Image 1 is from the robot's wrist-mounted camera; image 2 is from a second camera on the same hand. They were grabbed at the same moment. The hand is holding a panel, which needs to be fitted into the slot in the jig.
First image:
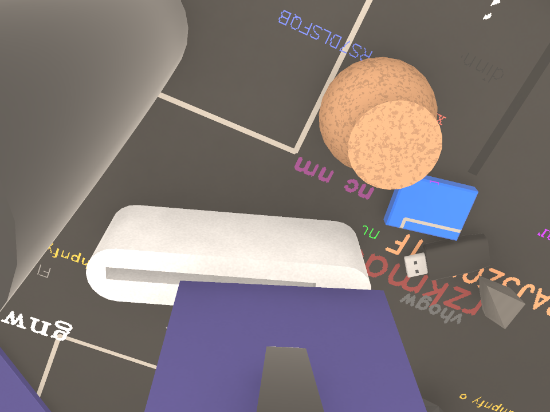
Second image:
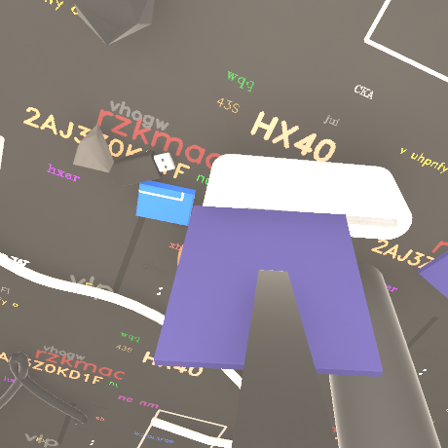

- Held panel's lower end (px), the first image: (282, 289)
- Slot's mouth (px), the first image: (211, 281)
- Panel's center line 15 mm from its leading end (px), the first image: (283, 318)
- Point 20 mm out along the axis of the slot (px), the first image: (204, 322)
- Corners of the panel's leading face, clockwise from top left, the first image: (180, 280), (383, 290), (382, 297), (180, 288)
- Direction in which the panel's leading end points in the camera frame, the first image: [-0.01, -0.39, 0.92]
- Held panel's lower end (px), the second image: (269, 212)
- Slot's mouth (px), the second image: (321, 217)
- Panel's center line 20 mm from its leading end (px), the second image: (269, 247)
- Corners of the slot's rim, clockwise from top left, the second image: (245, 207), (398, 219), (395, 227), (244, 215)
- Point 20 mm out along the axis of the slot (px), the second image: (327, 251)
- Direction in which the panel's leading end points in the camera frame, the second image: [0.01, -0.53, 0.84]
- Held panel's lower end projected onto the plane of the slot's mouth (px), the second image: (269, 211)
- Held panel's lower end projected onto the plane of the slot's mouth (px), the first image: (282, 288)

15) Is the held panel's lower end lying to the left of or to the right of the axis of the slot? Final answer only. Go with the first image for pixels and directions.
Right

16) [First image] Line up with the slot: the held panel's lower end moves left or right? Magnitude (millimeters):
Left, 21.0 mm

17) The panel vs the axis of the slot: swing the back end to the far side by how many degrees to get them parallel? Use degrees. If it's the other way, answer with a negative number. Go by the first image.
+2.3

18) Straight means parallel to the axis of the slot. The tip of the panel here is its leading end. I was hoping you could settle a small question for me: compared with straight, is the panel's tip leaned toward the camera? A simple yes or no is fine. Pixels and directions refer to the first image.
No

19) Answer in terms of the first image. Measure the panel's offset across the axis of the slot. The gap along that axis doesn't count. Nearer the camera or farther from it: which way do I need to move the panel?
Nearer the camera.

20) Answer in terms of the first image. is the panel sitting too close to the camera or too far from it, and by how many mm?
too far from the camera, 1.1 mm

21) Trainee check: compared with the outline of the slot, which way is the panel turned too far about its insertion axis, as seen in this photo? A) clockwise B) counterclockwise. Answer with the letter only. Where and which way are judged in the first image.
B

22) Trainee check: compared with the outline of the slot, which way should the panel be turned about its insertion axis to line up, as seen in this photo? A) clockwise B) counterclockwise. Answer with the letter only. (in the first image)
A

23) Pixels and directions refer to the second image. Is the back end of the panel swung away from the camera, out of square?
Yes
